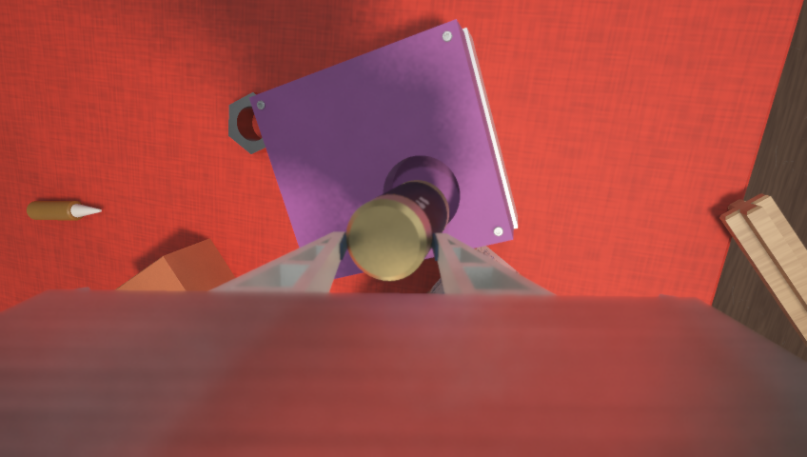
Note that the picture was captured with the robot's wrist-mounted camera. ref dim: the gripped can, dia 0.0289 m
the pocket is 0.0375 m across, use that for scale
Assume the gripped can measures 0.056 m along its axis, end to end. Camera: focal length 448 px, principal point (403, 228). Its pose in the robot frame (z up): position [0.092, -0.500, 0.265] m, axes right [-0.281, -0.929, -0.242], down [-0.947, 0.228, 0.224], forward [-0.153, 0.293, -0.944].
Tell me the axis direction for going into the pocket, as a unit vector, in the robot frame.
[0.00, 0.00, -1.00]
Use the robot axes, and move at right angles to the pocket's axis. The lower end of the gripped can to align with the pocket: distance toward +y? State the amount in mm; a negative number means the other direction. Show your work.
Move to the right ≈ -1.2 mm, along [-0.29, -0.96, 0.00]
Move toward the bottom of the picture ≈ -5.6 mm, along [-0.96, 0.29, 0.00]
y: -1.2 × -0.96 + -5.6 × 0.29 = -0.5 mm
Answer: -0.5
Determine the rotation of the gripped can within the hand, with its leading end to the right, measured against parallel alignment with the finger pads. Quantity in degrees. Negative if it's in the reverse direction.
14
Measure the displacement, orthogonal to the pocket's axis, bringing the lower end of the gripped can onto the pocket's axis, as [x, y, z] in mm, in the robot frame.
[5.7, -0.5, 0.0]
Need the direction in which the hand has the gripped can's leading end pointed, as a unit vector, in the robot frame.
[0.00, 0.00, -1.00]
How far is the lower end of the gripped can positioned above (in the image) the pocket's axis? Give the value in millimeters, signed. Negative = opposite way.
-5.6
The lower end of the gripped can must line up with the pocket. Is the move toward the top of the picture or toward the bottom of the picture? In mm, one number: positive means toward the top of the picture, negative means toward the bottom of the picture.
5.6
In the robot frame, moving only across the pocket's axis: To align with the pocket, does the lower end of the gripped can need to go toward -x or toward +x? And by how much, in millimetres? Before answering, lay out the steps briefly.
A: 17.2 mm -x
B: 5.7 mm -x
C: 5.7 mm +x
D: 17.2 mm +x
Move to the right ≈ -1.2 mm, along [-0.29, -0.96, 0.00]
Move toward the bottom of the picture ≈ -5.6 mm, along [-0.96, 0.29, 0.00]
x: -1.2 × -0.29 + -5.6 × -0.96 = 5.7 mm
Answer: C
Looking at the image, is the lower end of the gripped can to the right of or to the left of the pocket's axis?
Right
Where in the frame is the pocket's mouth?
(420, 195)
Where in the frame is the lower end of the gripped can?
(418, 211)
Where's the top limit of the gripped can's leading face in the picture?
(418, 183)
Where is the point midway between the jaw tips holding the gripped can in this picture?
(390, 240)
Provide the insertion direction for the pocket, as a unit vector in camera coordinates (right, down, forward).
[0.24, -0.22, 0.94]
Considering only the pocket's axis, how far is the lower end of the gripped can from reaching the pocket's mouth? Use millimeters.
Unclear when looking along the axis: roughly 5 to 27 mm. A side view would help.
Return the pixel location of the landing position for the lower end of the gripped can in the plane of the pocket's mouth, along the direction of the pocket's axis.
(423, 207)
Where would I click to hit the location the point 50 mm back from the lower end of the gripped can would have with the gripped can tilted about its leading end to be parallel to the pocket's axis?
(388, 237)
